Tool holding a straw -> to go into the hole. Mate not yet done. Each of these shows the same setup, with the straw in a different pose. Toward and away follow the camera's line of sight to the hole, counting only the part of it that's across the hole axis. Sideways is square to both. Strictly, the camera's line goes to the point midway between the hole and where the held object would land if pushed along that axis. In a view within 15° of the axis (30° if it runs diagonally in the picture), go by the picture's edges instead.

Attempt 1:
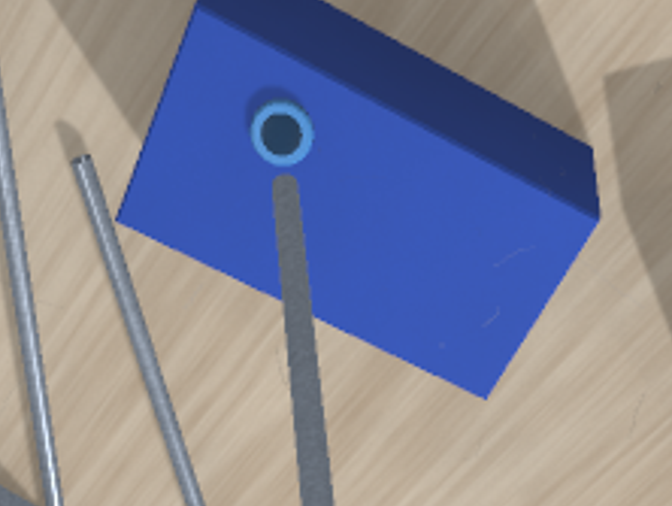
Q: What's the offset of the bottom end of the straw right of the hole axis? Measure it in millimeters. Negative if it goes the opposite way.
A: 3

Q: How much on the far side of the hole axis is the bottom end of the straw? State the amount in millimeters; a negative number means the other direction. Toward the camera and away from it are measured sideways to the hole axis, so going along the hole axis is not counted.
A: 1
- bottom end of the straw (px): [284, 186]
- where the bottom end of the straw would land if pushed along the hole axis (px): [295, 147]

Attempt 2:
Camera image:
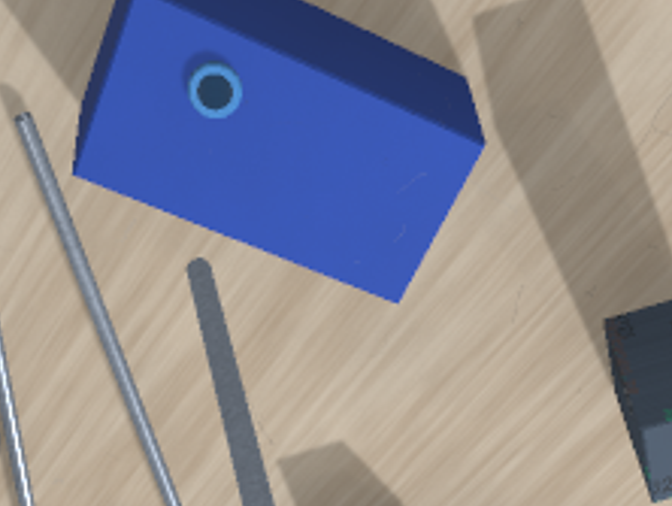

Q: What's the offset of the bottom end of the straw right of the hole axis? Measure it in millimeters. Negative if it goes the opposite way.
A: -3

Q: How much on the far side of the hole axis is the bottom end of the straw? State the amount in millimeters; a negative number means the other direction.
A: 1
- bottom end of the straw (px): [199, 269]
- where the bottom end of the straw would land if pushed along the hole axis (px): [199, 99]

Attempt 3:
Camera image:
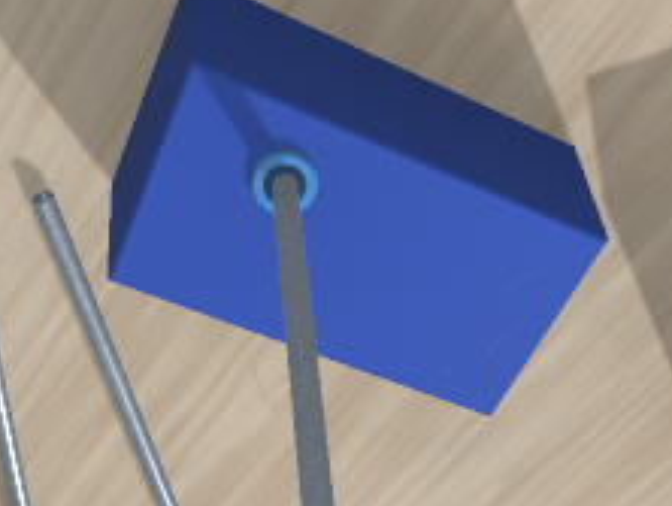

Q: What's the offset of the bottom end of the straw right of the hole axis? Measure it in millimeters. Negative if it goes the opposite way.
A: 0

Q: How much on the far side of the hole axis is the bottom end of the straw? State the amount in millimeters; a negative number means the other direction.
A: 0
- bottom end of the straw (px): [284, 186]
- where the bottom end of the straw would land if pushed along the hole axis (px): [284, 185]

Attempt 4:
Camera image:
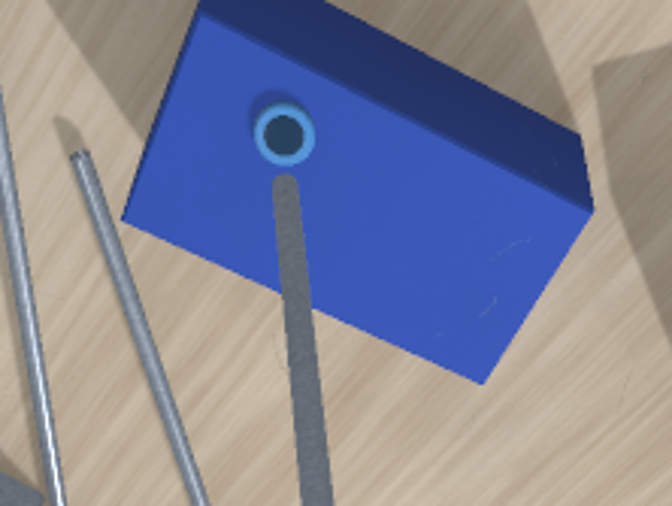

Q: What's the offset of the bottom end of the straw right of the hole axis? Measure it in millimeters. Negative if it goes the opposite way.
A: 1

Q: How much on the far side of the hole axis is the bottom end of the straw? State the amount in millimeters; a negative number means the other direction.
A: -2
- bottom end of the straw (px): [284, 186]
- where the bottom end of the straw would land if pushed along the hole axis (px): [293, 128]

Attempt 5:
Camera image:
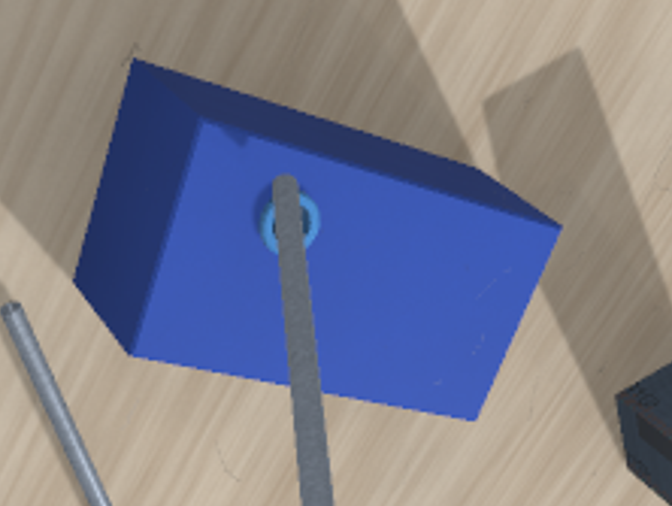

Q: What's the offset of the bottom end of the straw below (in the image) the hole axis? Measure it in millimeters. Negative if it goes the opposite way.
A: -4

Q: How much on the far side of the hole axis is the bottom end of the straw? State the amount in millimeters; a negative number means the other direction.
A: -8
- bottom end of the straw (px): [284, 186]
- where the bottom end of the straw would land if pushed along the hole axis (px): [276, 178]

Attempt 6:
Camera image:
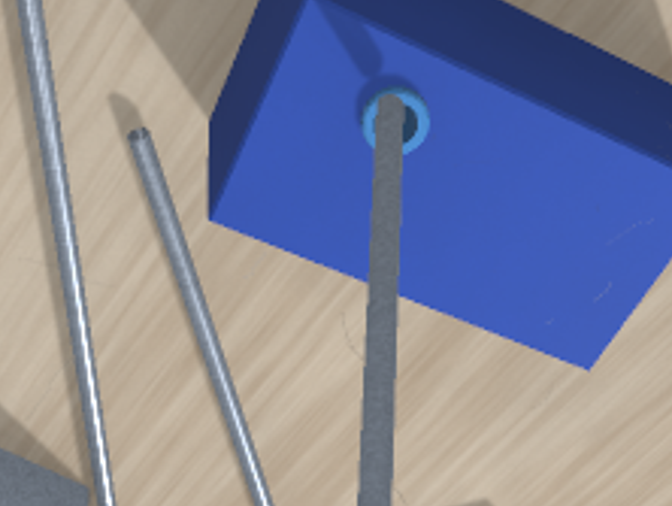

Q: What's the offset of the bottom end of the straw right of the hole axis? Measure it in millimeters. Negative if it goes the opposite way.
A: 0

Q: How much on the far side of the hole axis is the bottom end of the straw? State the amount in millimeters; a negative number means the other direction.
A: -4
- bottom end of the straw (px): [390, 106]
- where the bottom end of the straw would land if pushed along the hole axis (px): [389, 101]

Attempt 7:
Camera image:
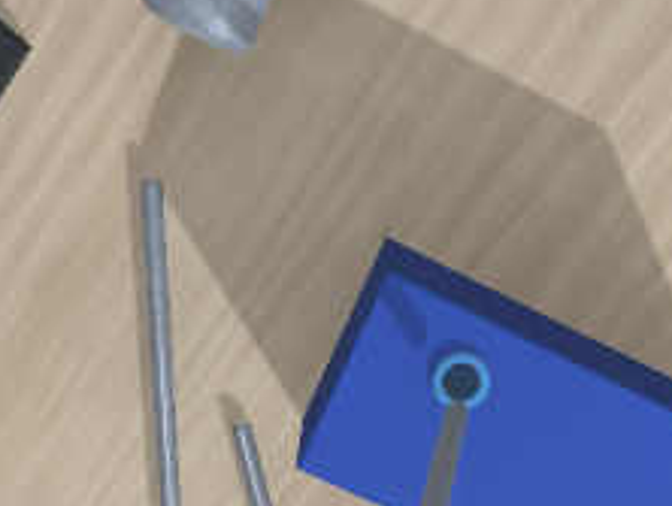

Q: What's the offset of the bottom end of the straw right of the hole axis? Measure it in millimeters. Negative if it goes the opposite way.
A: -2

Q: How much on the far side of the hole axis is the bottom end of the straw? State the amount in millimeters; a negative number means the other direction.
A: 3
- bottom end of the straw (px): [456, 412]
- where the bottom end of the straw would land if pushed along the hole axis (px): [454, 402]

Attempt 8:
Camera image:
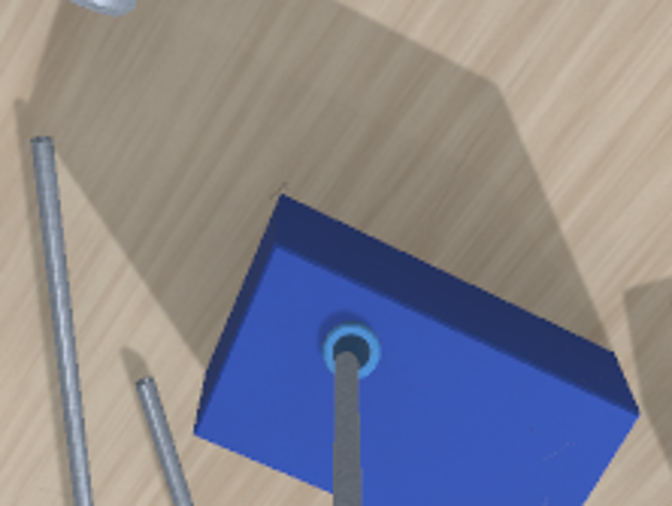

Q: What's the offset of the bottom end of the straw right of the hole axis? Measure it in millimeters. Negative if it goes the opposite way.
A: -1

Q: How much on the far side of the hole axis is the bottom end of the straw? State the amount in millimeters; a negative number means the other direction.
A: -2
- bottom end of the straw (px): [346, 363]
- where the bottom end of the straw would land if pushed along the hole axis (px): [346, 340]
